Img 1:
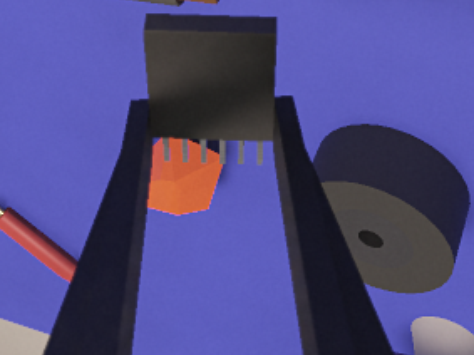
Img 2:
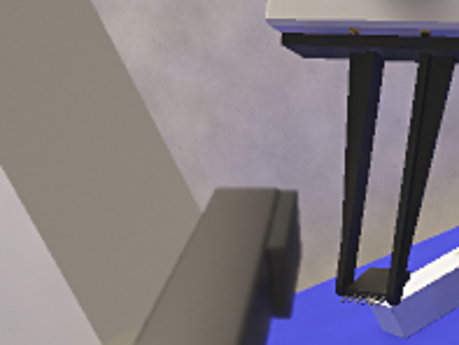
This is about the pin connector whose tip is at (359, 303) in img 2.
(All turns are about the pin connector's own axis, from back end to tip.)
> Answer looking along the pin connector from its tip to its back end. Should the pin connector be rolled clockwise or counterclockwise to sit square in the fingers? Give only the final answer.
clockwise

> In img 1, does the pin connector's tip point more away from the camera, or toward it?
away
